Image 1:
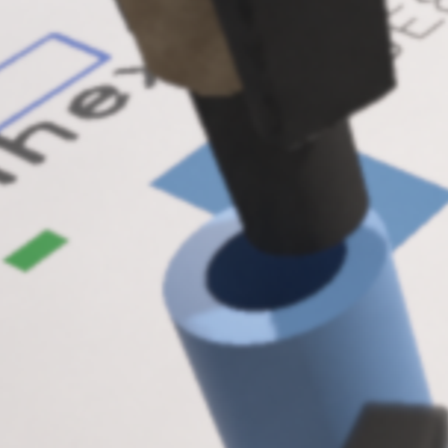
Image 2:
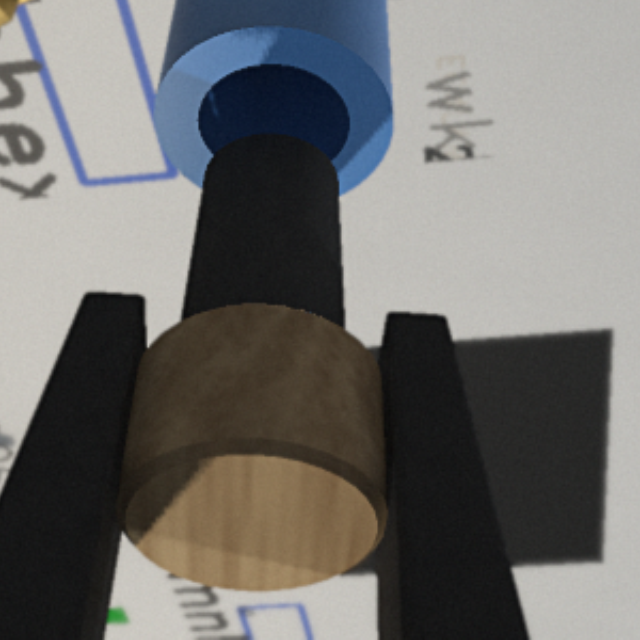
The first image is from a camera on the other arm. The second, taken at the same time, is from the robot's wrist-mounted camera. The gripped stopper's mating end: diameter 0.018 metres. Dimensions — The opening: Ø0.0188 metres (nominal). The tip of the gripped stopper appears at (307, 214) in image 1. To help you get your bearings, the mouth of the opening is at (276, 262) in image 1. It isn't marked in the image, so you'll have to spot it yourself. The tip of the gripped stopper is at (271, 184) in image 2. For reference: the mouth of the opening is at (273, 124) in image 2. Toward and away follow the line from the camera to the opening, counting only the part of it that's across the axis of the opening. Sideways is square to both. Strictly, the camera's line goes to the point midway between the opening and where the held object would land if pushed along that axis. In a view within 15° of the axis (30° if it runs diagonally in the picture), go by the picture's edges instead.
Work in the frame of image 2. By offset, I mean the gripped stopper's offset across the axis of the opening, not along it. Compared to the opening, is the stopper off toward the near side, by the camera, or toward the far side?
Toward the far side, 6 mm.
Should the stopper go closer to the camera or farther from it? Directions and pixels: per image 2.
Closer
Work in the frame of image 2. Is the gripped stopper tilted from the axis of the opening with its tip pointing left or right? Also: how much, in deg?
0°
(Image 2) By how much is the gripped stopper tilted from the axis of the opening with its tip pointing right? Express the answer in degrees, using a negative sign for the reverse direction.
0
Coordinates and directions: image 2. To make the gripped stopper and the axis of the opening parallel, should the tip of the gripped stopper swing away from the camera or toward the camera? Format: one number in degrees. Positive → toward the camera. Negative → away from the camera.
0
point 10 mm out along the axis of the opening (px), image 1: (257, 206)
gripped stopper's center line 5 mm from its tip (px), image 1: (298, 185)
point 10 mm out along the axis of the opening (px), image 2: (270, 179)
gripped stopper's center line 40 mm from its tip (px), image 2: (254, 471)
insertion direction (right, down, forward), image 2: [0.02, -0.62, 0.78]
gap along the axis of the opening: 4 mm
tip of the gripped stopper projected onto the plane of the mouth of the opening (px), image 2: (272, 160)
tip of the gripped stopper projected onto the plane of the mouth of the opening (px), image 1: (314, 237)
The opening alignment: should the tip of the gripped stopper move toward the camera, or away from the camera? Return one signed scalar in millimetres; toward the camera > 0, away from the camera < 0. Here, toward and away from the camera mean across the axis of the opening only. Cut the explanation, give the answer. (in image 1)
2
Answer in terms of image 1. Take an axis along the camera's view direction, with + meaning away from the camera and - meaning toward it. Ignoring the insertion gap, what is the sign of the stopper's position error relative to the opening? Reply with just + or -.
+
